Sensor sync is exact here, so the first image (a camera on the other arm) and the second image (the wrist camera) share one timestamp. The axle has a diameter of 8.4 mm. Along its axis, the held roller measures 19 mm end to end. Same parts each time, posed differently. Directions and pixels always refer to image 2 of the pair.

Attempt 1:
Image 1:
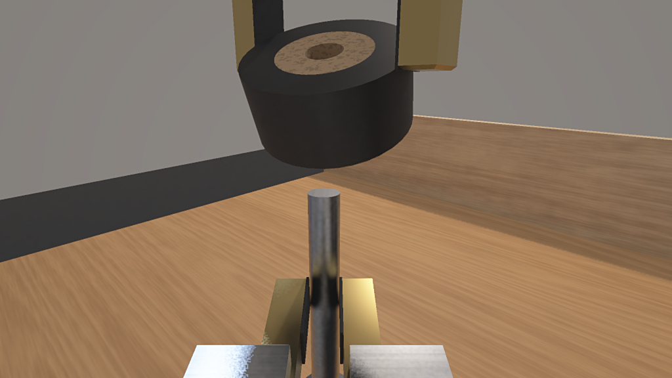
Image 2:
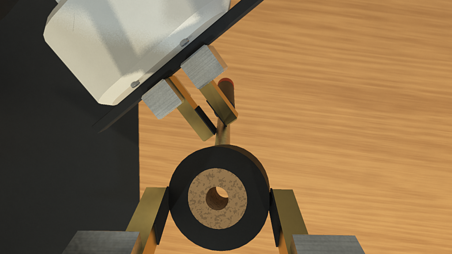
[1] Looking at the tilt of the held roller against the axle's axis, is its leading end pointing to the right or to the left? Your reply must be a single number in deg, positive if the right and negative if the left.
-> 10
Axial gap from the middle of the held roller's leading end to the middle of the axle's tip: 17.0 mm

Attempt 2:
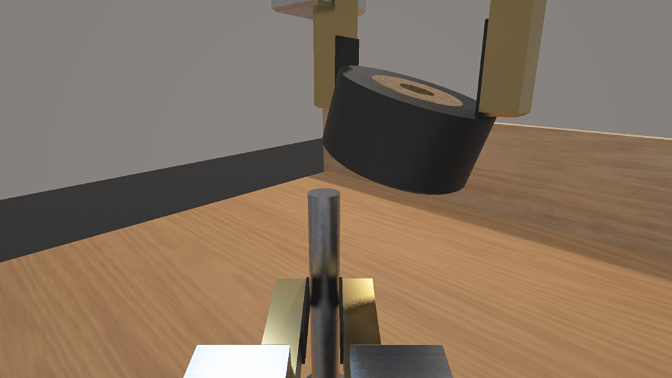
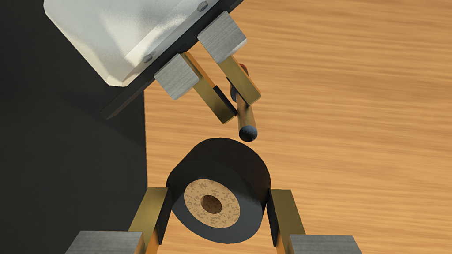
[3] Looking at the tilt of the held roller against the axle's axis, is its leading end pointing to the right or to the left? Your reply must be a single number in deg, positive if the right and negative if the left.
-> 18
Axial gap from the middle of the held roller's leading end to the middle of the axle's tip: 7.3 mm

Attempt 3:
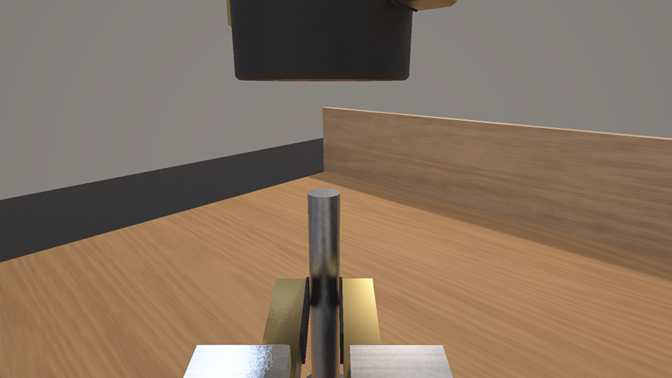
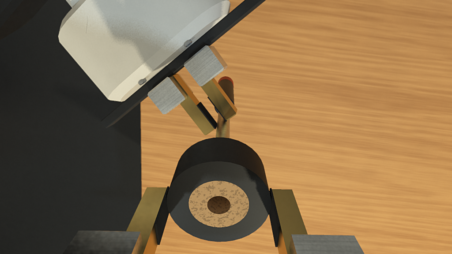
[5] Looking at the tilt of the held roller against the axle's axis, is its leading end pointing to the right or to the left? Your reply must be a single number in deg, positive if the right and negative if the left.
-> 0
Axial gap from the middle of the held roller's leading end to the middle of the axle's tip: 27.4 mm

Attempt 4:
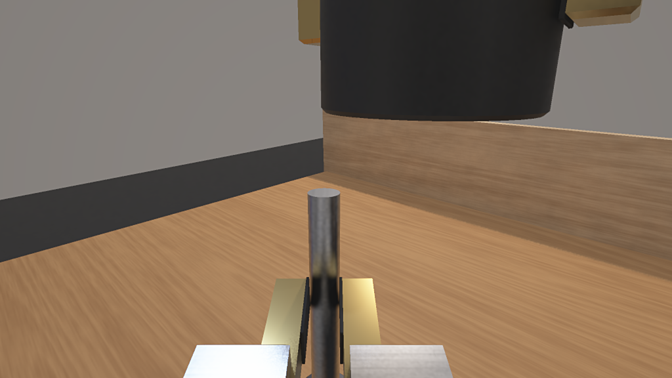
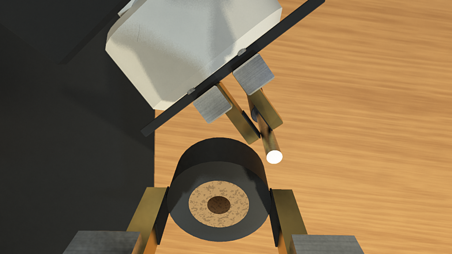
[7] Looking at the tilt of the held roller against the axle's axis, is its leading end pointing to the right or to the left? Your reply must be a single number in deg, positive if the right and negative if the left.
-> 0
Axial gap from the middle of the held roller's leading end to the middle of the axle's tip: 21.5 mm

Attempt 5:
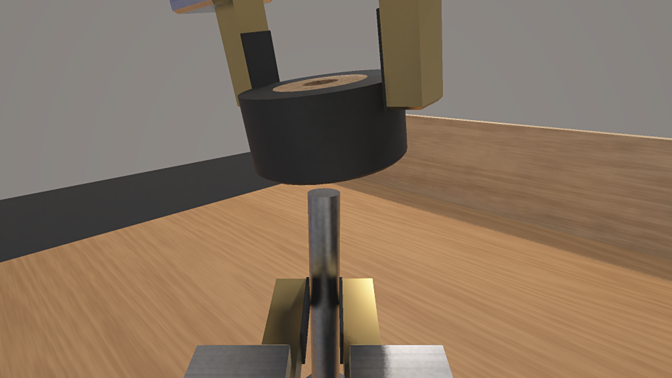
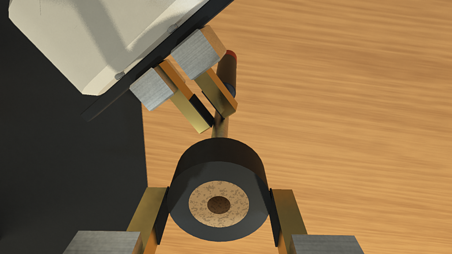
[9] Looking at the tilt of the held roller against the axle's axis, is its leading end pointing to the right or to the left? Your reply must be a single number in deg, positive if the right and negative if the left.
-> -1
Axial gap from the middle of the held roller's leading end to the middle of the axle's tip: 8.3 mm

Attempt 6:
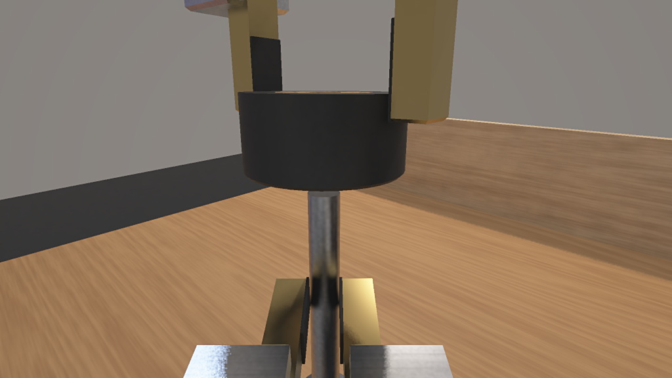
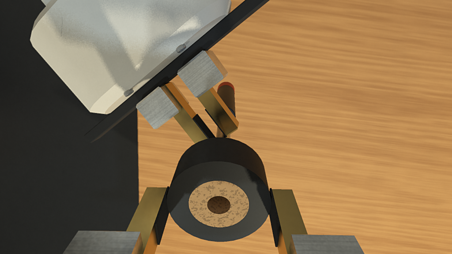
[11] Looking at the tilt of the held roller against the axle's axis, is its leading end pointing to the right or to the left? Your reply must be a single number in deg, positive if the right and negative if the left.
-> 0
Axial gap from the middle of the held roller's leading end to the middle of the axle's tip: 5.8 mm
